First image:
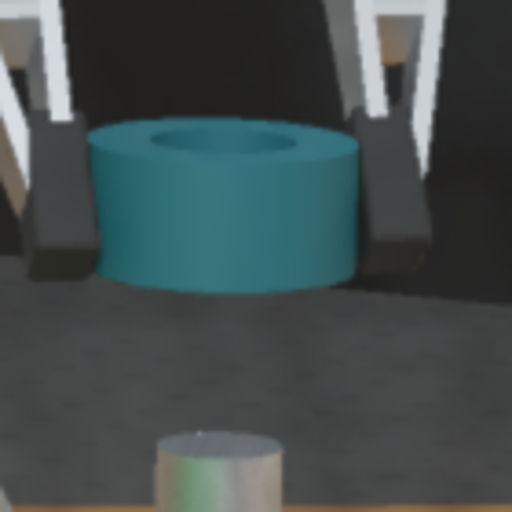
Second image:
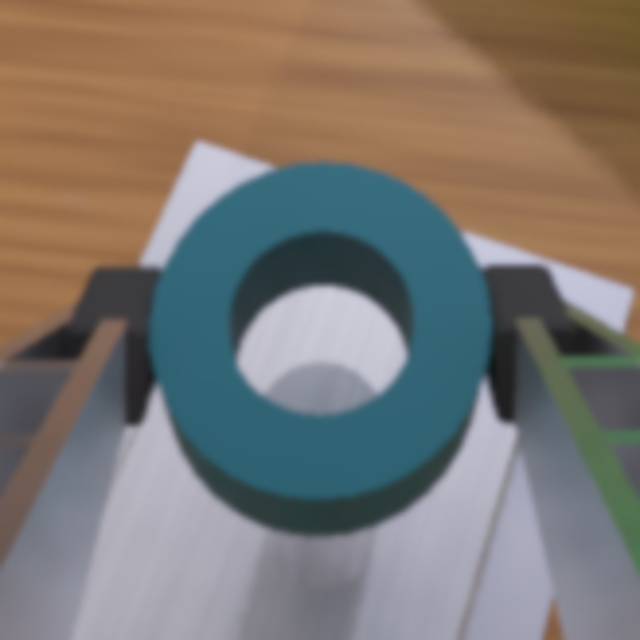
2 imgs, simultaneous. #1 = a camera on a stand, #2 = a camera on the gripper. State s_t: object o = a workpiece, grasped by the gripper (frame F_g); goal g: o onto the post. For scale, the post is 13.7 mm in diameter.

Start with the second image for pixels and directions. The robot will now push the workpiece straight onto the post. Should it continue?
Yes. It's lined up and straight, so push it straight on.

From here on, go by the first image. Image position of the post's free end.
(219, 445)

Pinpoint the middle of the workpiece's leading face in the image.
(220, 268)

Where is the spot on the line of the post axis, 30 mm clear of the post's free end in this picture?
(225, 177)

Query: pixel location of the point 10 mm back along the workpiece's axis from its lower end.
(222, 178)

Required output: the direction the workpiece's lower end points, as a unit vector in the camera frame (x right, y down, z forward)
[-0.05, 0.98, 0.20]

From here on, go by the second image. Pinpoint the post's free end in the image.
(320, 427)

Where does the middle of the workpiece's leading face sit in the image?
(322, 370)

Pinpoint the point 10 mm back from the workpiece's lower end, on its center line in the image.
(321, 335)

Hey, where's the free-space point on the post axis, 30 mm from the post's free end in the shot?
(318, 332)

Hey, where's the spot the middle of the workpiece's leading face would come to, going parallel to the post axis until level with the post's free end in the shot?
(323, 429)

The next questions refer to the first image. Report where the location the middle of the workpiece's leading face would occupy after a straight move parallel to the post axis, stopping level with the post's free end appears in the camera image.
(216, 445)
